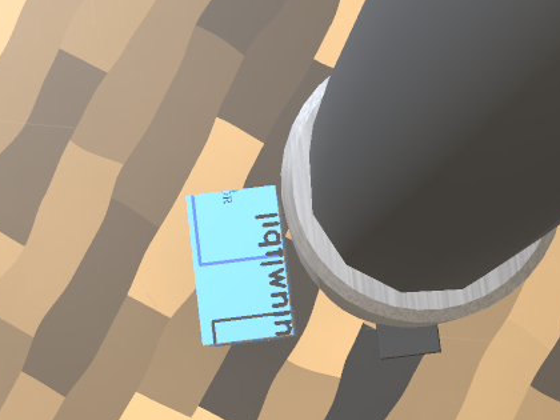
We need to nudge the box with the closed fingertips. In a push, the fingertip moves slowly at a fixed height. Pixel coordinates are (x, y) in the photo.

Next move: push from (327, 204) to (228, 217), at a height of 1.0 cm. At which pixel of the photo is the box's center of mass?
(244, 270)

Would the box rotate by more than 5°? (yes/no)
yes
